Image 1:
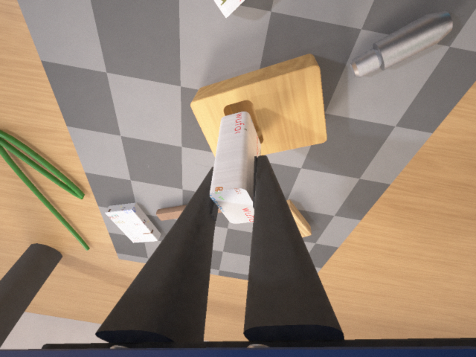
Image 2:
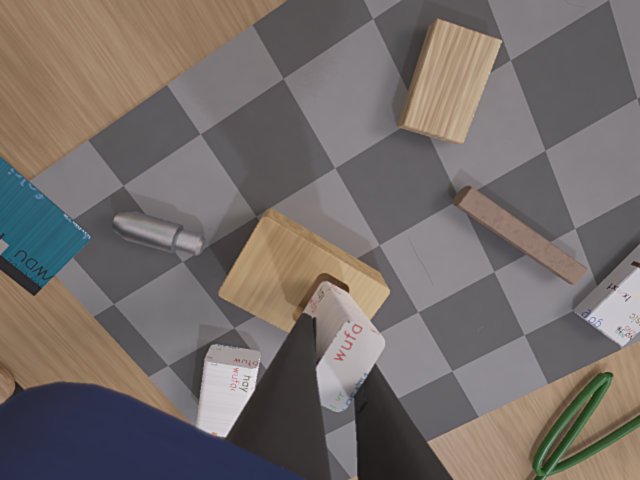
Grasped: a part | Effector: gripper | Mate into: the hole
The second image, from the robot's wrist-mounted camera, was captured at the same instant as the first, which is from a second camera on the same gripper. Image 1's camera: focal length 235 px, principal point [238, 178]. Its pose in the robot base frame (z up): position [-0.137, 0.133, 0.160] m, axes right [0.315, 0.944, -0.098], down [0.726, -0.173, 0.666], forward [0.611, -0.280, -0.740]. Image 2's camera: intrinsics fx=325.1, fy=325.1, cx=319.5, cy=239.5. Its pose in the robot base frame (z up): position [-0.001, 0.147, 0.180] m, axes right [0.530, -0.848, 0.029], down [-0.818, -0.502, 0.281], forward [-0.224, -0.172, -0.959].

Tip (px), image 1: [242, 133]
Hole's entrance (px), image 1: [244, 126]
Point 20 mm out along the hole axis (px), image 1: [241, 143]
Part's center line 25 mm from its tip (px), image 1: [240, 164]
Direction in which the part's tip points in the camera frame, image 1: [0.05, -0.79, 0.61]
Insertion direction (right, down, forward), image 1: [0.10, -0.67, 0.74]
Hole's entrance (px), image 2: [320, 303]
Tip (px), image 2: [321, 313]
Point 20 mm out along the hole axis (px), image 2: [322, 323]
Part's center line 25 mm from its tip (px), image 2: [330, 333]
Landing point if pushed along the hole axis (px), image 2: [321, 304]
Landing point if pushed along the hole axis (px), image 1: [243, 125]

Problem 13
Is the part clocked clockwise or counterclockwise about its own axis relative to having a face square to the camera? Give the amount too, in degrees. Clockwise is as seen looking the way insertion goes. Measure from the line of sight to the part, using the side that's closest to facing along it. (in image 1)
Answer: 21° counterclockwise

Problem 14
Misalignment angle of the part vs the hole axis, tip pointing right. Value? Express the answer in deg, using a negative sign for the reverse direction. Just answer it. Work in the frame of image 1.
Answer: -4

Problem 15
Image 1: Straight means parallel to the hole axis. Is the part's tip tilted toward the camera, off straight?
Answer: Yes.

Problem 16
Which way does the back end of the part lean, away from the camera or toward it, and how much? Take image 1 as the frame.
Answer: Away from the camera, 10 degrees.

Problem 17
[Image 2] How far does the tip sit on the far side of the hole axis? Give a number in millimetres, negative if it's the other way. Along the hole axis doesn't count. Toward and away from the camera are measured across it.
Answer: 0.5

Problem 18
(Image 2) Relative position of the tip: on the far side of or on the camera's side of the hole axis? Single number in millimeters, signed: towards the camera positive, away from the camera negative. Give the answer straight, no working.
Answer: -0.5
